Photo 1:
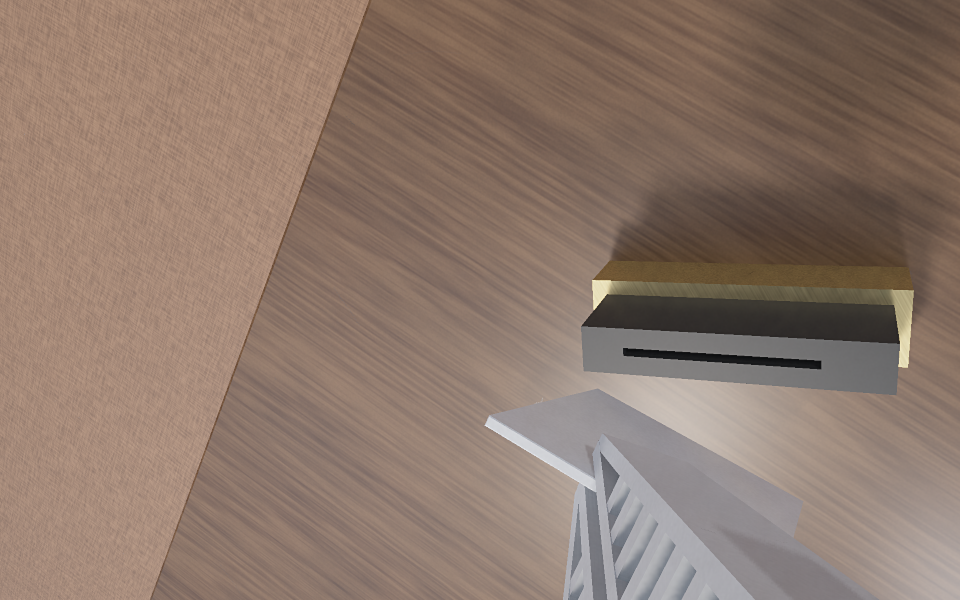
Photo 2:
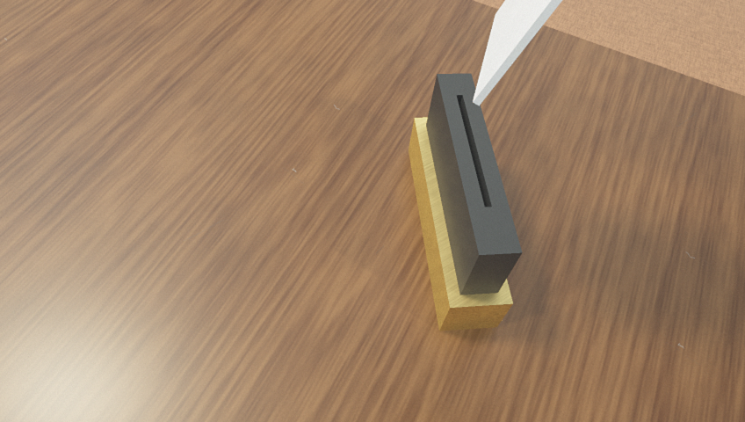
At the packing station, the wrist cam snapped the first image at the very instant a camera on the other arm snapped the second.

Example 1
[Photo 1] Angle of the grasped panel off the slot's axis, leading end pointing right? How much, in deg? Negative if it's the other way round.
7
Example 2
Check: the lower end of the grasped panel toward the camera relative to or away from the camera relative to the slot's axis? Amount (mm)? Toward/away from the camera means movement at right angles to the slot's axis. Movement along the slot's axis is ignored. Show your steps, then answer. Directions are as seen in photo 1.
Photo 1: leading end at (693, 445), slot at (717, 358)
Photo 2: leading end at (487, 55), slot at (472, 146)
Let g be the gap along the axis, d the offset away from photo 1's camera, and s the offset to the right in photo 1
s ≈ 1.4 mm
In photo 1 it looks 21.3 mm out along the axis: 0.41 g + 0.91 d - 0.01 s = 21.3
In photo 2 it looks 27.1 mm out along the axis: 0.68 g - 0.11 d - 0.72 s = 27.1
Solving: g = 42.1 mm, d = 4.5 mm
Final answer: away, 4.5 mm
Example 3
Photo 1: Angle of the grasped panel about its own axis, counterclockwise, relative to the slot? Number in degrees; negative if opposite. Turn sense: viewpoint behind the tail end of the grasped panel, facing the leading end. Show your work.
Across its leading end, its midline runs from (597, 392) to (800, 504)
Matched to the slot, that would run from (586, 433) to (812, 459)
So it's rolled about 23° clockwise
Final answer: -23
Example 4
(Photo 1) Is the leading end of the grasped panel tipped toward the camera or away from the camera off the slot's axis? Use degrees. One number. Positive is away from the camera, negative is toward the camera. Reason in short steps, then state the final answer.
Leading end at (693, 445)
10 mm back along its center line: (685, 451)
If it were straight, that would be at (686, 466)
The difference has a component of 12.5 px toward the camera
At about 3.83 px/mm, that's 12.5 / 3.83 = 3.3 mm
Its tail end leans asin(3.3 / 10) = 19° that way, so its leading end points away from the camera
Final answer: 19
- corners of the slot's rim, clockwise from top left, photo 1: (622, 347), (821, 360), (821, 369), (623, 356)
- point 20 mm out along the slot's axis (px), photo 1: (707, 388)
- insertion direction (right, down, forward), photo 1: [0.39, -0.32, 0.86]
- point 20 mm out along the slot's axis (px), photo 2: (486, 107)
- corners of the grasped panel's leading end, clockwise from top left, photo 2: (495, 15), (500, 18), (478, 105), (472, 102)
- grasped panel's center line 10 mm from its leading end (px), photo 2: (507, 28)
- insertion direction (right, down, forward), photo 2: [-0.06, 0.55, 0.83]
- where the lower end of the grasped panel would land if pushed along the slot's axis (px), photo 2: (459, 147)
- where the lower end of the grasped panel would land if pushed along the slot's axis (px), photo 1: (717, 374)
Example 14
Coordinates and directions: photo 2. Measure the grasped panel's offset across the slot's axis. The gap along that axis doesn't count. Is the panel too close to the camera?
Yes.
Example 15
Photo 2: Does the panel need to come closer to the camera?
No.
